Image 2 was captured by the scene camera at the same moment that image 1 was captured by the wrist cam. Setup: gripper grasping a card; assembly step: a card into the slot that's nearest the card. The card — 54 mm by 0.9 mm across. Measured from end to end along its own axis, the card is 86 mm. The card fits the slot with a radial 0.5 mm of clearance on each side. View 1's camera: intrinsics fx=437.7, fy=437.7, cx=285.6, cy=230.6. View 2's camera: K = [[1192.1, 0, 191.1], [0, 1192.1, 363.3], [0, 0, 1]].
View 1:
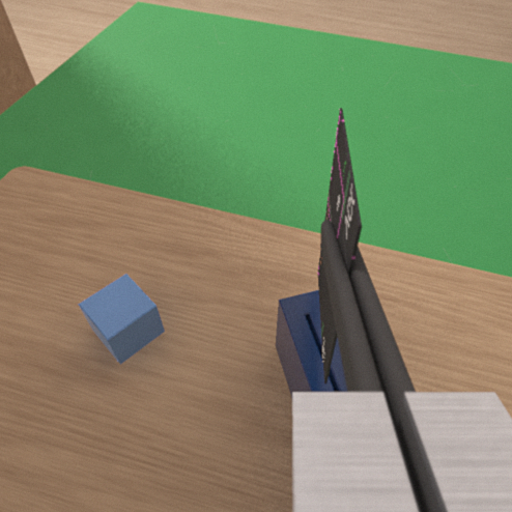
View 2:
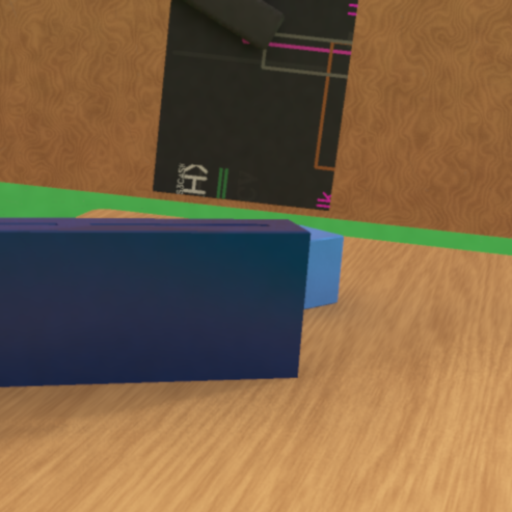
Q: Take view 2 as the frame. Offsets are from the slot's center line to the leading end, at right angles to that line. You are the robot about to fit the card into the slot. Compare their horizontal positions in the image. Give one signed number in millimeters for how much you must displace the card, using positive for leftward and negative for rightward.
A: +17.5 mm
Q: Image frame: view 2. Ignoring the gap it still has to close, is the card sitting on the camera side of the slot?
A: No
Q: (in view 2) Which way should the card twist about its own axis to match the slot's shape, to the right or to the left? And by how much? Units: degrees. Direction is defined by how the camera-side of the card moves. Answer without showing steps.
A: Right, 18 degrees
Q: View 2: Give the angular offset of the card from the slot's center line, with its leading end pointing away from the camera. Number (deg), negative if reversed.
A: -1
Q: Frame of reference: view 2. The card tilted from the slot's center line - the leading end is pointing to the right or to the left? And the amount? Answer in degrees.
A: Left, 3 degrees
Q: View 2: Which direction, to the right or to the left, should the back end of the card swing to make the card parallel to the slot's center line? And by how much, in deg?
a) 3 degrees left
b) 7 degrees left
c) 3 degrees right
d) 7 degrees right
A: a
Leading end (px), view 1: (321, 322)
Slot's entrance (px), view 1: (329, 370)
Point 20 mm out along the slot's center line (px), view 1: (336, 347)
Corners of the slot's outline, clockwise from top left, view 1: (305, 315), (309, 313), (358, 436), (353, 437)
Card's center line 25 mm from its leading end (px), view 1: (327, 287)
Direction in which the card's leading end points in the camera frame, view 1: [-0.03, 0.69, 0.72]
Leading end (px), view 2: (240, 201)
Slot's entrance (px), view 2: (181, 224)
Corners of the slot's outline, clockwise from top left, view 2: (92, 223), (264, 224), (266, 225), (94, 224)
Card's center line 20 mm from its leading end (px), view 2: (248, 134)
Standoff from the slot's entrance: 7.8 mm
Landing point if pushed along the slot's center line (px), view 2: (238, 226)
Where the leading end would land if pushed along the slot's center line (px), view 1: (319, 331)
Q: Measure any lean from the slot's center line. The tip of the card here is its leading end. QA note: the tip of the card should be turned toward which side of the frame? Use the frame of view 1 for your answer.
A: Left
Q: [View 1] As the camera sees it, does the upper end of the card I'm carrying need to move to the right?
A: Yes
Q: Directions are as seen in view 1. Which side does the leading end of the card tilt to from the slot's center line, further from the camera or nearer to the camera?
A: Nearer
